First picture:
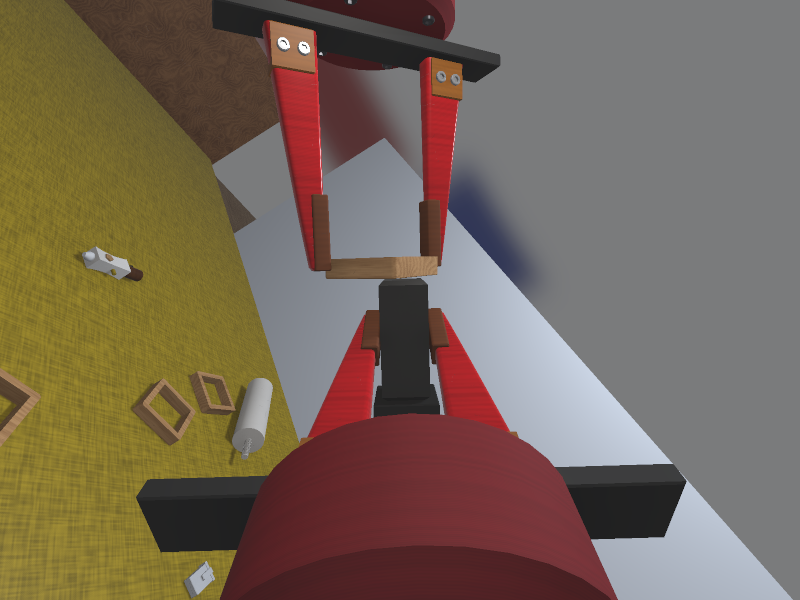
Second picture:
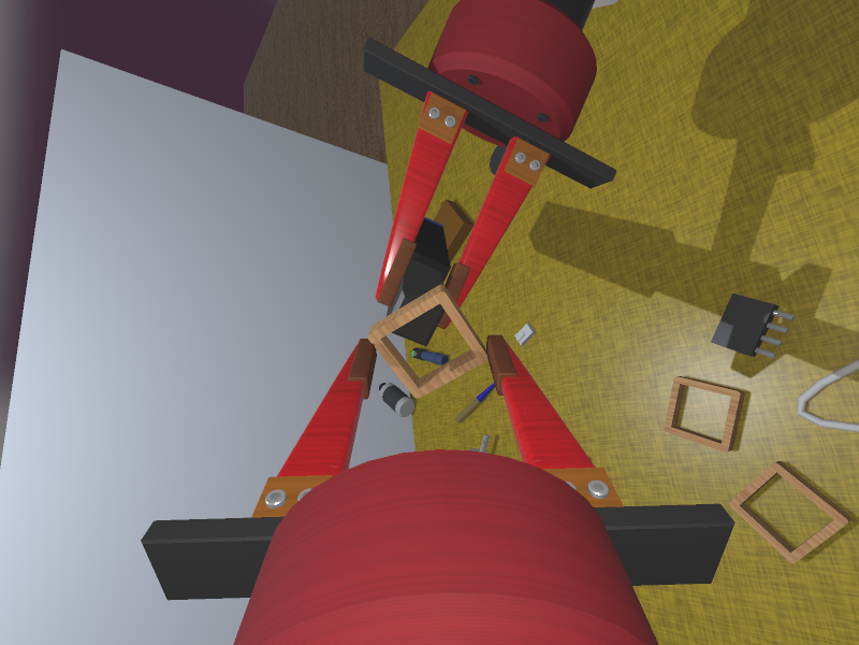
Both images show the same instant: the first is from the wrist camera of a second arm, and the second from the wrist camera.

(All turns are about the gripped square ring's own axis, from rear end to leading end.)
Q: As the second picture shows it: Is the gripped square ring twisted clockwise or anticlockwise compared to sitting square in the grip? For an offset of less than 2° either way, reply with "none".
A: Anticlockwise

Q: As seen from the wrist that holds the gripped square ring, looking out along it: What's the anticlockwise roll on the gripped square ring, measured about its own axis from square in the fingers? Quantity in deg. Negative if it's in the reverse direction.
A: 31

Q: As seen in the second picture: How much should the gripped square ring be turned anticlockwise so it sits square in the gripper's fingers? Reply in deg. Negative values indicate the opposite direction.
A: -31

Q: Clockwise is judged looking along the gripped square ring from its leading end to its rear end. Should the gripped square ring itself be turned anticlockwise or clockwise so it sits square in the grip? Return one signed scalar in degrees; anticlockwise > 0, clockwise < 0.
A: 31
